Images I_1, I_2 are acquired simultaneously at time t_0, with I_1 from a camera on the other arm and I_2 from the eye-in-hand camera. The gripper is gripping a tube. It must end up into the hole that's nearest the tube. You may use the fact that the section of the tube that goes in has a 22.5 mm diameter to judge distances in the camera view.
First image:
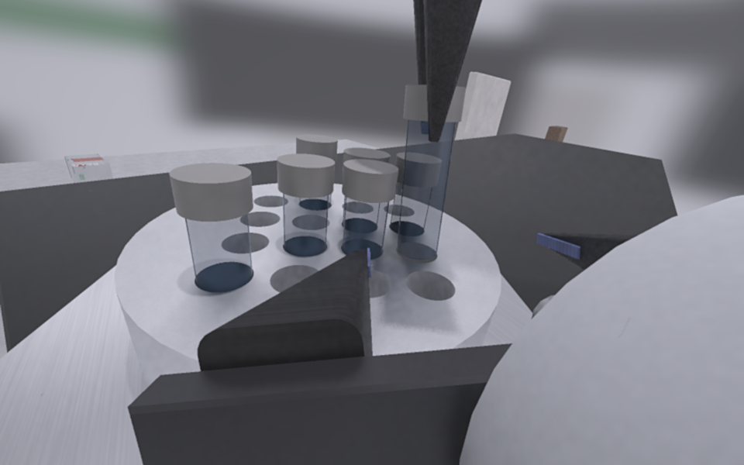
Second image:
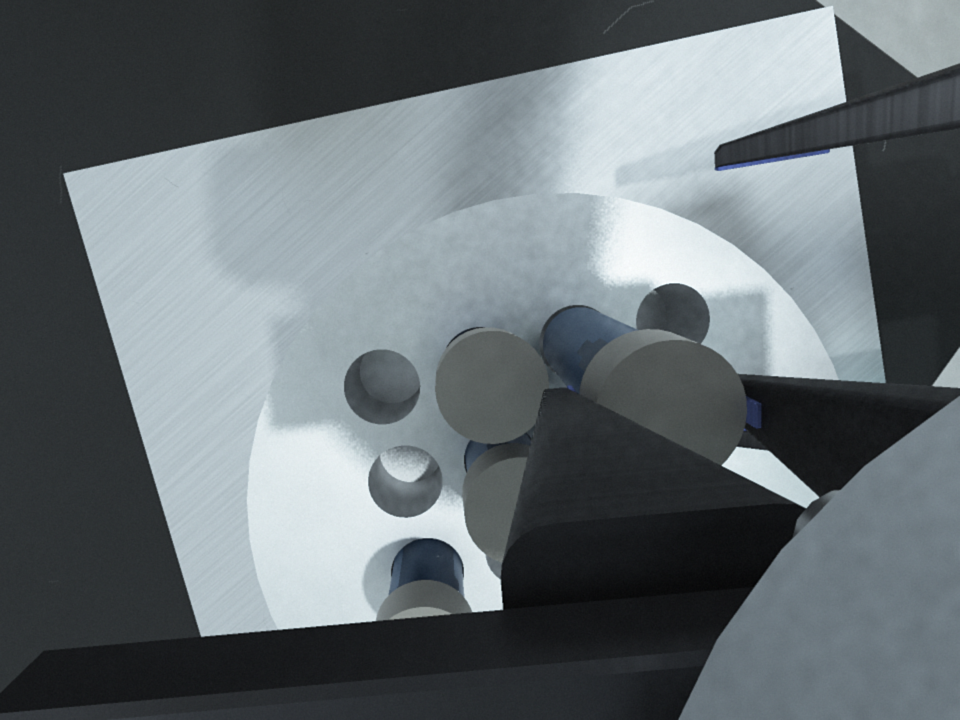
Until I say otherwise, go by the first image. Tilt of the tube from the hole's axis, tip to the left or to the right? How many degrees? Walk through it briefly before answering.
Tip at (416, 250)
50 mm back along its center line: (427, 161)
If it were straight, that would be at (434, 163)
The difference has a component of 7.5 px to the left
At about 2.04 px/mm, that's 7.5 / 2.04 = 3.7 mm
Its back end leans asin(3.7 / 50) = 4° that way, so its tip points to the right
=> 4° right
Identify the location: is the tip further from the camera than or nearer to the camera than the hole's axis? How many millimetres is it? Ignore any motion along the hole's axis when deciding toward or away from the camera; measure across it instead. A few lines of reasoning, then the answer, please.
The first image: tip at (416, 250), hole at (416, 251)
The second image: tip at (578, 343), hole at (576, 342)
Let g be the gap along the axis, d the offset away from the first image's camera, and s the offset to the right in the first image
s ≈ 0.0 mm
In the first image it looks 0.7 mm out along the axis: 0.88 g + 0.47 d = 0.7
In the second image it looks 0.5 mm out along the axis: 0.23 g - 0.94 d - 0.25 s = 0.5
Solving: g = 1.0 mm, d = -0.3 mm
=> 0.3 mm nearer
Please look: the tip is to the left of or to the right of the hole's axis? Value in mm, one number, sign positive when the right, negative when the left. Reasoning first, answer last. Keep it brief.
Tip at (416, 250), hole at (416, 251)
Gap along the axis ≈ 0.9 mm
Pushed straight in, it lands at (416, 252)
Its miss has a component of 0.0 px to the left
Scale that way ≈ 1.78 px/mm
Offset = 0.0 / 1.78 = 0.0 mm
=> 0.0
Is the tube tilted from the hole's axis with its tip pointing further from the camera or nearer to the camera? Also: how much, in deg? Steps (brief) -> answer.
If it were straight, the tube would be seen about 62° from end-on
It's seen about 63° from end-on
Its back end leans 63 - 62 = 1° further from the camera, so its tip points nearer to the camera
=> 1° nearer
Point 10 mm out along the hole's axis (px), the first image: (419, 236)
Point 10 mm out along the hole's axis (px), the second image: (584, 345)
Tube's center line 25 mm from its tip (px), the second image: (596, 357)
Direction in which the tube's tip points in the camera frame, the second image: [-0.02, -0.18, 0.98]
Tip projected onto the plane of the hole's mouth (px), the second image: (577, 342)
